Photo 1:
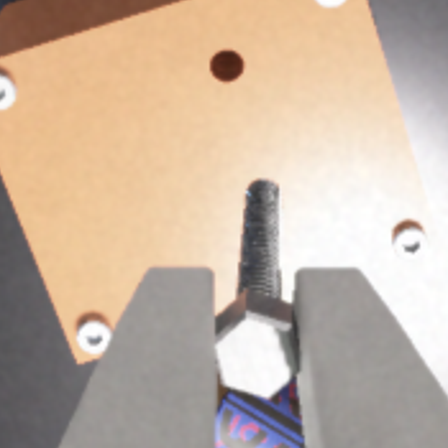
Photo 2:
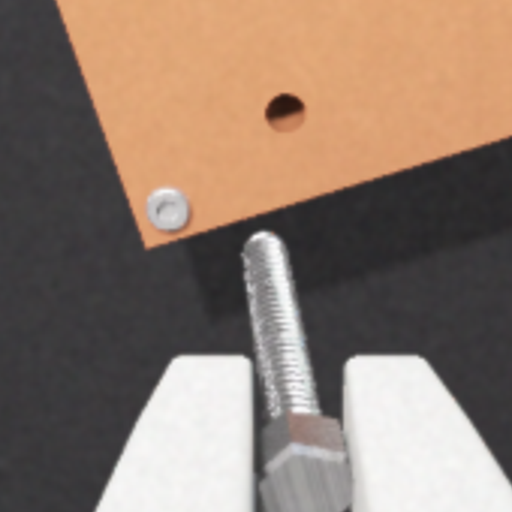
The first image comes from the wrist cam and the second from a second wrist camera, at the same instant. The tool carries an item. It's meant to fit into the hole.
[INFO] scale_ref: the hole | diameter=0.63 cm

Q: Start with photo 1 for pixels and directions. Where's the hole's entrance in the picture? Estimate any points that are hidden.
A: [226, 65]

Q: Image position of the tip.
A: [263, 194]

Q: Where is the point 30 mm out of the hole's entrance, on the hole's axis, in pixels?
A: [230, 136]

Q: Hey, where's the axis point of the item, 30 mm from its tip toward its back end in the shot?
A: [258, 312]

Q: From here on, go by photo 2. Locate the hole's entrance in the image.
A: [285, 113]

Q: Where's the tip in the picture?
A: [264, 251]

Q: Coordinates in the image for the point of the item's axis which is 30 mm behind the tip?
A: [294, 427]

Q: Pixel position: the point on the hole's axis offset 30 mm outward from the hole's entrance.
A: [293, 185]

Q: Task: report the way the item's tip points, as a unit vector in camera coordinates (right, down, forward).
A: [-0.07, -0.25, 0.96]

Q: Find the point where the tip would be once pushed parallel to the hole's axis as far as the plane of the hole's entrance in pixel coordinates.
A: [260, 115]

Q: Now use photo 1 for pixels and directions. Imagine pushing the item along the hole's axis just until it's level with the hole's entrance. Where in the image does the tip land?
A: [248, 64]

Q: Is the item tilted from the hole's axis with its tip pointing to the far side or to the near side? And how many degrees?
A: Far side, 5 deg

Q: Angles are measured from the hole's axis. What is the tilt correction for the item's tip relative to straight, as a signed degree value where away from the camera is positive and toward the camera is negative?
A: -5°

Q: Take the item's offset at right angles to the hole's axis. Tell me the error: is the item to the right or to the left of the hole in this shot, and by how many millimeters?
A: To the right, 3.9 millimeters

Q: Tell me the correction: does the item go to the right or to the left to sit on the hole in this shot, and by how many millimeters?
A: To the left, 3.9 millimeters

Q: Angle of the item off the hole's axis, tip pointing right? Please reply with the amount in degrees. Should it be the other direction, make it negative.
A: +4

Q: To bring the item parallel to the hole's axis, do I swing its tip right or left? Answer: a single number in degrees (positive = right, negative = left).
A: -4
